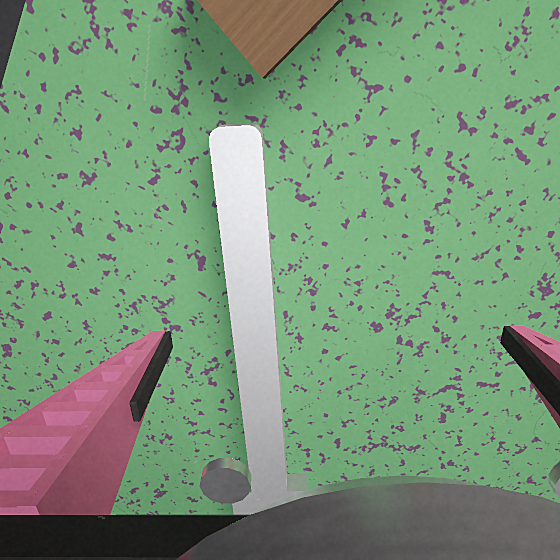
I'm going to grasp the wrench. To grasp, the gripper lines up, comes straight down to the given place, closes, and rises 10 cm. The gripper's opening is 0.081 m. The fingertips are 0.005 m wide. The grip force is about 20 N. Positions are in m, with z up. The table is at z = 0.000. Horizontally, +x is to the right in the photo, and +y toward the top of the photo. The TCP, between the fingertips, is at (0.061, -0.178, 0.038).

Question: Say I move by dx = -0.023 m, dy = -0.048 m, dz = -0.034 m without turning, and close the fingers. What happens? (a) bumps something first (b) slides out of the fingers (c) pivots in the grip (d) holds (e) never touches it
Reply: d
